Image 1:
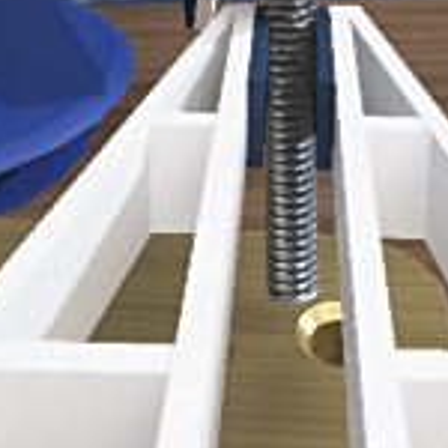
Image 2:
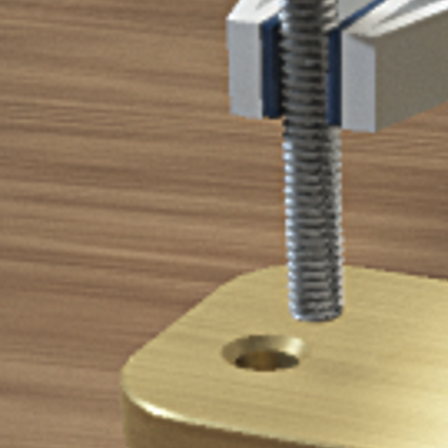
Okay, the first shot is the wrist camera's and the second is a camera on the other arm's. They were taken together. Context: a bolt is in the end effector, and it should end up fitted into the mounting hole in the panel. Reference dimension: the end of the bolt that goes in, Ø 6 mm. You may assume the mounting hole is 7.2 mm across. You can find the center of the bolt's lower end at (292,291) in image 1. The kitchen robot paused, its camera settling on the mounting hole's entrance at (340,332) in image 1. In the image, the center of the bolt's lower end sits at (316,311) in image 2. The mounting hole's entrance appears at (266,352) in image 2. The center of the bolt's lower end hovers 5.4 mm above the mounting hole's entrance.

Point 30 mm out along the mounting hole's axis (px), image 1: (348,84)
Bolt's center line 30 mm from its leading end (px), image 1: (291,28)
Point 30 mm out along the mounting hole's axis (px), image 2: (259,81)
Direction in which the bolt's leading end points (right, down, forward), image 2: [-0.06, 0.84, 0.54]
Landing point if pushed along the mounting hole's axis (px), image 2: (316,357)
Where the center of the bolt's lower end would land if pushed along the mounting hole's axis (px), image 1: (291,334)
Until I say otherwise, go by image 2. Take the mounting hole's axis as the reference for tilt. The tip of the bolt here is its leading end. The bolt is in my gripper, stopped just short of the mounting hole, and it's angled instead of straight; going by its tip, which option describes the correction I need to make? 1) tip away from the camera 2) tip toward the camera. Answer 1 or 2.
2
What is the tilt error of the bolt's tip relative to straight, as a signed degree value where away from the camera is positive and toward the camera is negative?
+6°
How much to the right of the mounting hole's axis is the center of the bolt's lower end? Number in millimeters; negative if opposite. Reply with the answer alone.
5.4
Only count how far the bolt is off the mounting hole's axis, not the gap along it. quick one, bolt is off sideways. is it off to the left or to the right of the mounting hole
to the right
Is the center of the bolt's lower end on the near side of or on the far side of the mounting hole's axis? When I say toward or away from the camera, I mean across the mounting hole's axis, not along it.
Near side
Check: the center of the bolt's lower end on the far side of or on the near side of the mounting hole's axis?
Near side
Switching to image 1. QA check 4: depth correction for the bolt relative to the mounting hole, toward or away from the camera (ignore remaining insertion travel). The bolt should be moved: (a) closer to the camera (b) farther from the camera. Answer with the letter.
b
